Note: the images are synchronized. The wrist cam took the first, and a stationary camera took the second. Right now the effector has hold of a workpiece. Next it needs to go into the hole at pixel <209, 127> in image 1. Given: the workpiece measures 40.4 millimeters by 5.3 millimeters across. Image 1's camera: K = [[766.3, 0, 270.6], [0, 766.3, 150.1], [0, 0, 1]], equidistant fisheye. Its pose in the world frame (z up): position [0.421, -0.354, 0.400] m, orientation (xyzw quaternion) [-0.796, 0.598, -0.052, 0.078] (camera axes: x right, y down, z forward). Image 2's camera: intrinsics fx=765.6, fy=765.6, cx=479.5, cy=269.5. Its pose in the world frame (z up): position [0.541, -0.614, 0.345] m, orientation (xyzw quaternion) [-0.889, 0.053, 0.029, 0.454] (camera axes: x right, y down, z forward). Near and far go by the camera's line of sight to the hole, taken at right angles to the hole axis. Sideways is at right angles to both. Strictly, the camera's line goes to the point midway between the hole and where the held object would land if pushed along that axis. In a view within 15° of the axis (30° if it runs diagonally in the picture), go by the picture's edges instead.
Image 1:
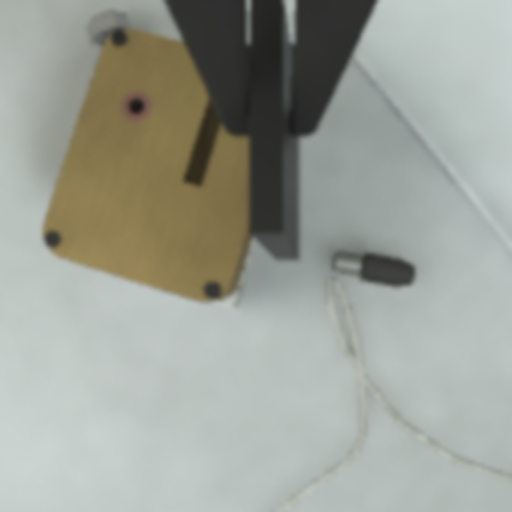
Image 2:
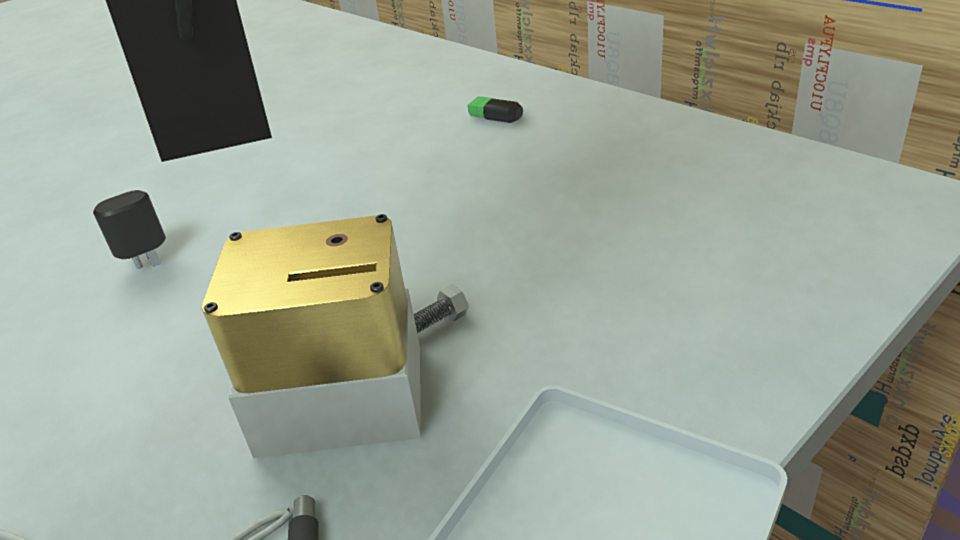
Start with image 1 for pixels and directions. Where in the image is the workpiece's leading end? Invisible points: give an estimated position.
(288, 173)
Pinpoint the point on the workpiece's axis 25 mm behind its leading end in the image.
(281, 151)
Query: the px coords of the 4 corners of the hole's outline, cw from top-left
(217, 69), (236, 74), (201, 186), (182, 181)
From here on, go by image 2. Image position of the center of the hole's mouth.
(332, 272)
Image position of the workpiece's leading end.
(217, 147)
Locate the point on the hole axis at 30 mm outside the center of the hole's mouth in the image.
(317, 218)
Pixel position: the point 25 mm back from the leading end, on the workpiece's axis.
(197, 82)
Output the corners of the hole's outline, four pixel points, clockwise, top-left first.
(289, 273), (376, 262), (375, 270), (287, 281)
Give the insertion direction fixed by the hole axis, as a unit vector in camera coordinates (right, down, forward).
[0.10, 0.80, 0.59]
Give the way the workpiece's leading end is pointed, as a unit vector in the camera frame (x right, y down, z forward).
[0.10, 0.85, 0.52]
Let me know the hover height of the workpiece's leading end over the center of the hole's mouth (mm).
85.8 mm
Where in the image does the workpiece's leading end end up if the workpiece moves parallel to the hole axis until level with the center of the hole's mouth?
(276, 323)
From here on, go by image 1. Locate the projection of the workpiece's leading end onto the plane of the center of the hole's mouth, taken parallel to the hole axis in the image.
(285, 212)
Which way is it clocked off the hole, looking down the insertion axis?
Counterclockwise
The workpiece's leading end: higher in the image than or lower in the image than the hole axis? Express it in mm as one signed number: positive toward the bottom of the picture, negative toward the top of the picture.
30.2
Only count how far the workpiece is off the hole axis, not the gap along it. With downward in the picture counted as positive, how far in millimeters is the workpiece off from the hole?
+30.2 mm
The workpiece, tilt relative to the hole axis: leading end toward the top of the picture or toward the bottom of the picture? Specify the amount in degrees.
down, 1°
